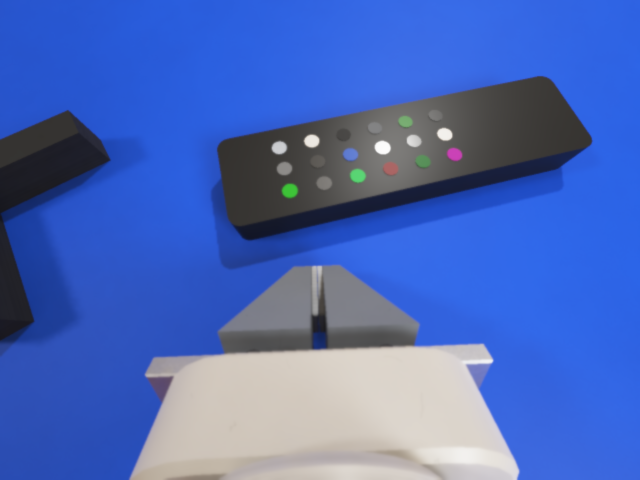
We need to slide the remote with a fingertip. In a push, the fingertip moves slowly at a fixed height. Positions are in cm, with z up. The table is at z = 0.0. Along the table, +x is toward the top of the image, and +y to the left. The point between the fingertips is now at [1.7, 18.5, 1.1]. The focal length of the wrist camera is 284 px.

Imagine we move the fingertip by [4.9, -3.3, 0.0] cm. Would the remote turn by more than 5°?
Yes.

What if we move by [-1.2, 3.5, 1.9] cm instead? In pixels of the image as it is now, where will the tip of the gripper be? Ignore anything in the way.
[219, 296]

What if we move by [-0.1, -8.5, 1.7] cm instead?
[540, 268]
